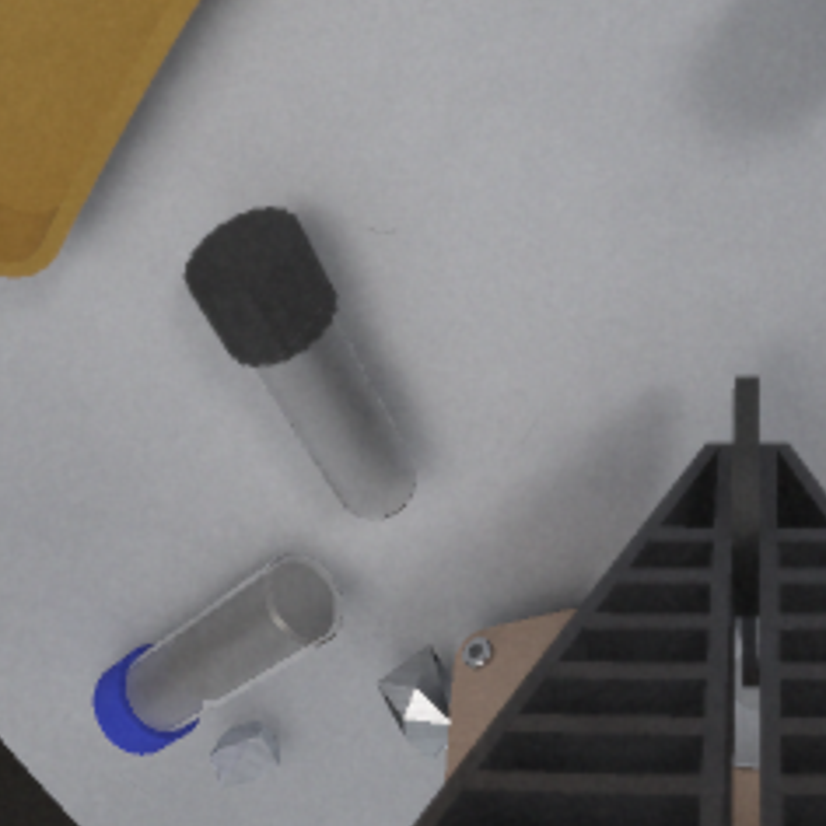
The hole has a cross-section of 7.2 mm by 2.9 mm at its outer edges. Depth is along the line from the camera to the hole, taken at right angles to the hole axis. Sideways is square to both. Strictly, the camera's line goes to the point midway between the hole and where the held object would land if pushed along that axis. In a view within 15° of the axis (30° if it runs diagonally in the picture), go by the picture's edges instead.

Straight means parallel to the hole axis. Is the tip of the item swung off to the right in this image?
No.

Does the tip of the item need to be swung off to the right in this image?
Yes.

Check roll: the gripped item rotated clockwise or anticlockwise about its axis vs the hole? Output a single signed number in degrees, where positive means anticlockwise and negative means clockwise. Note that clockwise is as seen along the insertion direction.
-2

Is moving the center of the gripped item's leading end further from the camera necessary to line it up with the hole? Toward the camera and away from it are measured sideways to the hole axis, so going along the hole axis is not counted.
Yes

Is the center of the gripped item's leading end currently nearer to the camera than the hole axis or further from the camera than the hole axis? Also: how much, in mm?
Nearer, 3.4 mm

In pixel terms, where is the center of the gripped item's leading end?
[749, 682]

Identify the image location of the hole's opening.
[766, 675]

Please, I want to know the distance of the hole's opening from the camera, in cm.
18.7 cm

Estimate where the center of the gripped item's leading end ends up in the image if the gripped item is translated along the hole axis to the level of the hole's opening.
[764, 700]

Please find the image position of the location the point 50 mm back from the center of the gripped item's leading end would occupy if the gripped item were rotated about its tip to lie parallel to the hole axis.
[611, 496]

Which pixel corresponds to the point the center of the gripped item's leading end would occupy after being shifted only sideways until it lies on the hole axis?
[753, 656]
